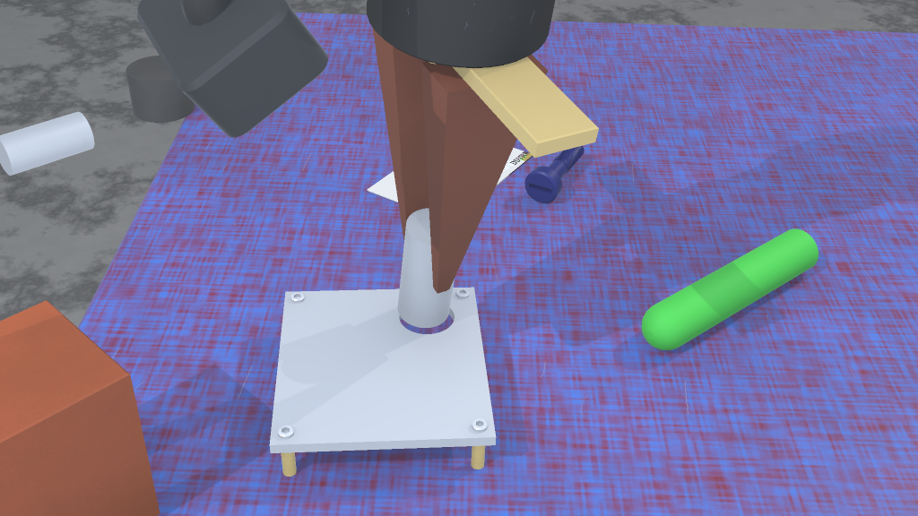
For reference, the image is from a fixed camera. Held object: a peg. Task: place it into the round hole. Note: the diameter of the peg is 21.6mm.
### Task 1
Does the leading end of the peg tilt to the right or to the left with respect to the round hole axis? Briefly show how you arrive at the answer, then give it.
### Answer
Leading end at [423, 308]
30 mm back along its center line: [430, 256]
If it were straight, that would be at [424, 250]
The difference has a component of 6.2 px to the right
At about 2.51 px/mm, that's 6.2 / 2.51 = 2.5 mm
Its top leans asin(2.5 / 30) = 5° that way, so its leading end points to the left
Answer: Left
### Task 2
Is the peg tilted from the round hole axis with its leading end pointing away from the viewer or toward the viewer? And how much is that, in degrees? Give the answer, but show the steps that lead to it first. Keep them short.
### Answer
Leading end at [423, 308]
30 mm back along its center line: [430, 256]
If it were straight, that would be at [424, 250]
The difference has a component of 5.9 px toward the viewer
At about 1.44 px/mm, that's 5.9 / 1.44 = 4.1 mm
Its top leans asin(4.1 / 30) = 8° that way, so its leading end points away from the viewer
Answer: Away, 8 deg
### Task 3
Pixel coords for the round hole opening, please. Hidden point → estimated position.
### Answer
[426, 316]
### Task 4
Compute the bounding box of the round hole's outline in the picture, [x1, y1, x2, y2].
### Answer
[399, 299, 454, 334]
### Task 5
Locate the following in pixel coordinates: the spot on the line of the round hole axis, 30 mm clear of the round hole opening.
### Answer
[427, 258]
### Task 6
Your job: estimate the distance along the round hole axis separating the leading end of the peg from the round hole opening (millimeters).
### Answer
4.0 mm
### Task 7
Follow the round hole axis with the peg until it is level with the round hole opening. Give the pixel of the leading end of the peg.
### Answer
[423, 316]
